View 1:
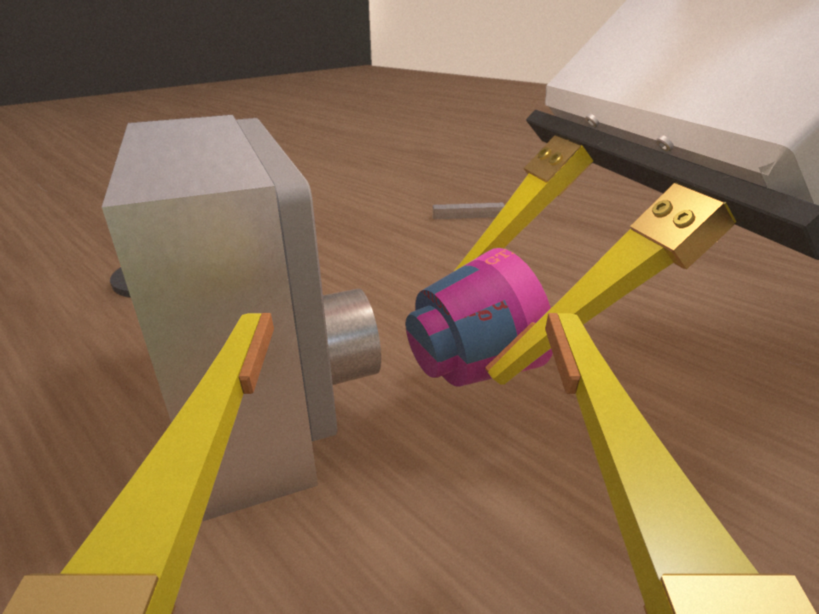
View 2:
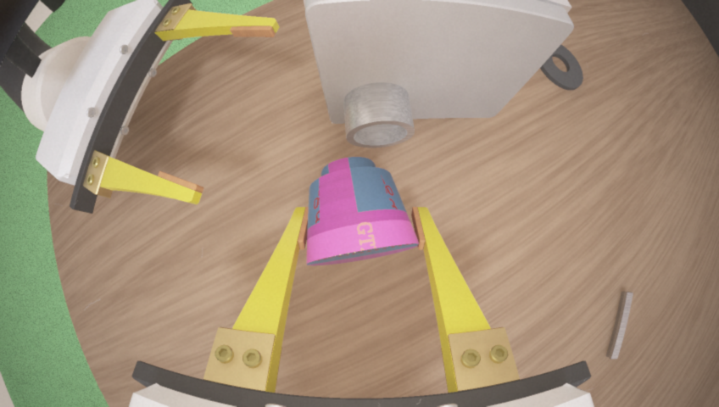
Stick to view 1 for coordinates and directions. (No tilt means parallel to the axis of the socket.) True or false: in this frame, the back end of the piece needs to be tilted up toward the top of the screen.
False
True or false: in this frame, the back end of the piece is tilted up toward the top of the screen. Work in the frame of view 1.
True
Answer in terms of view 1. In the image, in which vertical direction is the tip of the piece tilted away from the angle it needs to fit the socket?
Down
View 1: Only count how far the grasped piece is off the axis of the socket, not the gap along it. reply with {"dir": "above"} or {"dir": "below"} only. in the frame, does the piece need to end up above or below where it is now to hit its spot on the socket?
{"dir": "above"}
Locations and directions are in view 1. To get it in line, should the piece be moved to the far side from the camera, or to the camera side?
To the far side from the camera, 11.9 mm.
